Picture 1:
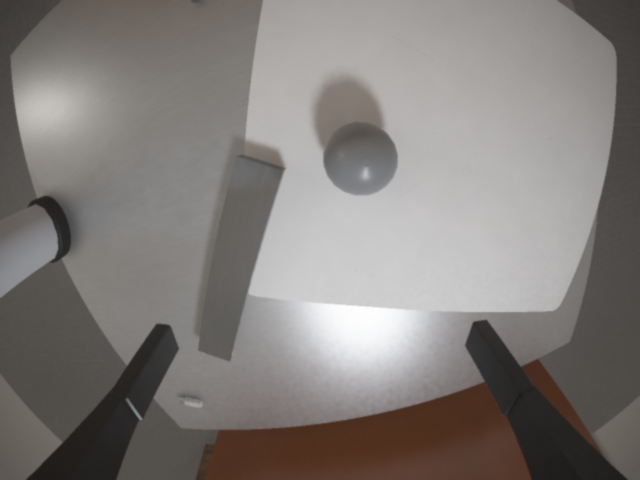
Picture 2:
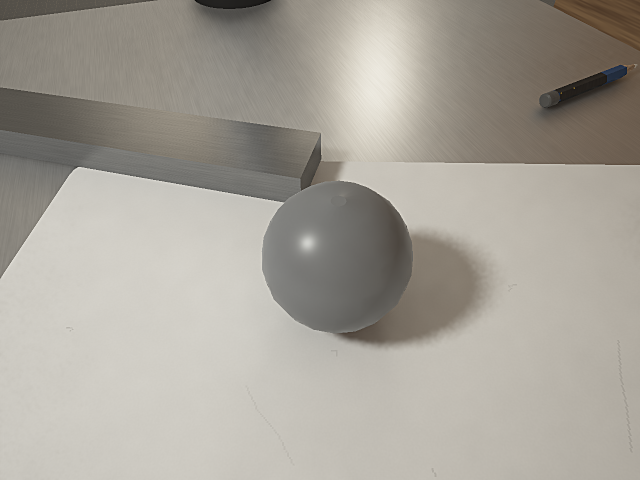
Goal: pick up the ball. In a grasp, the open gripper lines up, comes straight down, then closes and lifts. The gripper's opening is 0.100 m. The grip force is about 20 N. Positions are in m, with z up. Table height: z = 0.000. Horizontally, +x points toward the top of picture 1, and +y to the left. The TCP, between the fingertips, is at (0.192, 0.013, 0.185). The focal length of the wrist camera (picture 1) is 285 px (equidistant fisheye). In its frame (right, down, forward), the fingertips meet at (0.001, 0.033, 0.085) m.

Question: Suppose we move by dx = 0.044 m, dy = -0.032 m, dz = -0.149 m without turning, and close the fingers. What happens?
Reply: It's held firmly, and lifts cleanly.
